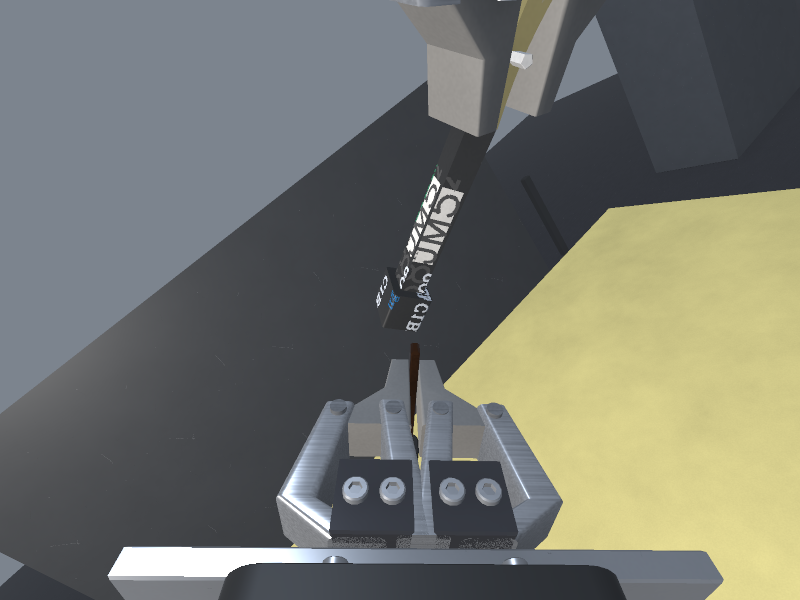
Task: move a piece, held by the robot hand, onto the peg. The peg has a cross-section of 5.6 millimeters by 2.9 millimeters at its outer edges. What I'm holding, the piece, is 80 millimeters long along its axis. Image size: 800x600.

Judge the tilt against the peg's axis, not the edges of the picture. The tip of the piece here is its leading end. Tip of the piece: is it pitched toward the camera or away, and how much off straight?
Away, 1.9°

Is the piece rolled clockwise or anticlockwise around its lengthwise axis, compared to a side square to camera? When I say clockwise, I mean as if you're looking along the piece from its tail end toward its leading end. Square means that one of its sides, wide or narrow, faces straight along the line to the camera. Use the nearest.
Anticlockwise

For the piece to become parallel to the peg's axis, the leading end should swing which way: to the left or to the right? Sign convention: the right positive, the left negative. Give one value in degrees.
16.5

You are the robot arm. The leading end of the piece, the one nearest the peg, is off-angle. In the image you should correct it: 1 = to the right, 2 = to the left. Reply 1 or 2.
1

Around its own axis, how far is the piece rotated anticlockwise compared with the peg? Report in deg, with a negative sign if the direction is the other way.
12.1

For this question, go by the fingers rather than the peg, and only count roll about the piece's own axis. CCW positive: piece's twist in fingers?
-30.7°

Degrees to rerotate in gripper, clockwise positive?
-30.7°

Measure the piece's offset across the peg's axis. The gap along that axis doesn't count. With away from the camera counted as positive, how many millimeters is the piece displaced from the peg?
-2 mm
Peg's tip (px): (415, 347)
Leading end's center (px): (395, 314)
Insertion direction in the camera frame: [-0.04, 0.85, 0.53]
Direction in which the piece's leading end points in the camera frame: [-0.33, 0.78, 0.54]
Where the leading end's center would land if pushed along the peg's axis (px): (394, 350)
